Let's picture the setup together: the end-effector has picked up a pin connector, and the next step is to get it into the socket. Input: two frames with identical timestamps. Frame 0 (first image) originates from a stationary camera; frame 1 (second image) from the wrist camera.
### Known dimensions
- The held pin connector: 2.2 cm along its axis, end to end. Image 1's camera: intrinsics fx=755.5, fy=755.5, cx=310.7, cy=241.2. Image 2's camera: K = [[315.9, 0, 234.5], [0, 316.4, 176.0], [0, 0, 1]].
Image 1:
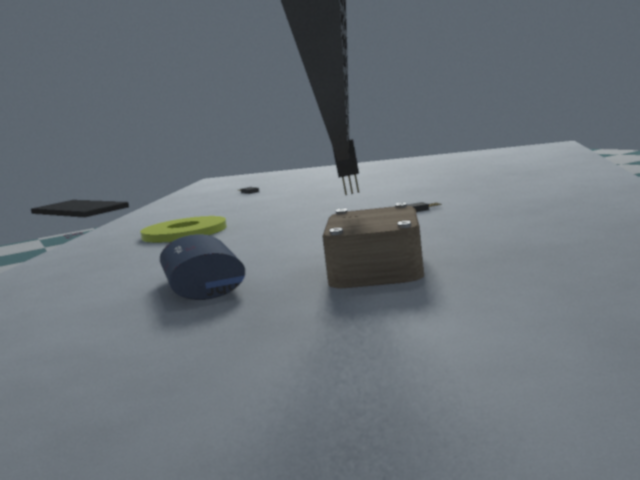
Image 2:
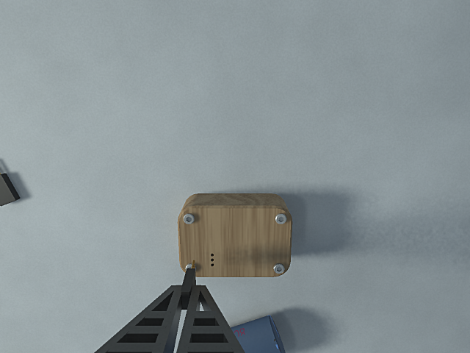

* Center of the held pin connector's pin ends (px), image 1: (352, 194)
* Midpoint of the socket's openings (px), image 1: (350, 217)
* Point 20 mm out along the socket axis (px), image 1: (344, 167)
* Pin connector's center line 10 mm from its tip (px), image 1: (347, 169)
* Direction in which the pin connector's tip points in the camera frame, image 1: [0.19, 0.97, 0.18]
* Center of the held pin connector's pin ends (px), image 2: (194, 266)
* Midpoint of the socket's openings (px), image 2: (212, 260)
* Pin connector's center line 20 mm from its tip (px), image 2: (186, 297)
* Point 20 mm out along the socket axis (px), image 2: (209, 285)
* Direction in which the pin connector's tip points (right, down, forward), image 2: [0.02, -0.32, 0.95]
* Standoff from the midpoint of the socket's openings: 7.9 mm
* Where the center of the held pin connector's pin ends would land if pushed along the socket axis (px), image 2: (196, 257)
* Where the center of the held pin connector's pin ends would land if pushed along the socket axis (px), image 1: (354, 213)
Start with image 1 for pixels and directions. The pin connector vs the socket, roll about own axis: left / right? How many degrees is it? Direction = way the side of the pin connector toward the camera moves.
0°
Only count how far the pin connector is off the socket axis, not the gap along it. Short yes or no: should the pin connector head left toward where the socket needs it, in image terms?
Yes
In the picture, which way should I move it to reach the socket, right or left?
left
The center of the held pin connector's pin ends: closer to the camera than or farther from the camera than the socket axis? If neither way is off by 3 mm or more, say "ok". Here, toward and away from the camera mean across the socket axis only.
Farther
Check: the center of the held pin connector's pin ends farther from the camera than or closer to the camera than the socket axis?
Farther
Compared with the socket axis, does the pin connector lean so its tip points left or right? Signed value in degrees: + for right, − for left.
4
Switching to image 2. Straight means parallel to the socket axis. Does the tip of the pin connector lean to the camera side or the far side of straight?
It leans to the camera side, by 4°.
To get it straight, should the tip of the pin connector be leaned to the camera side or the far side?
Lean it 4° to the far side.
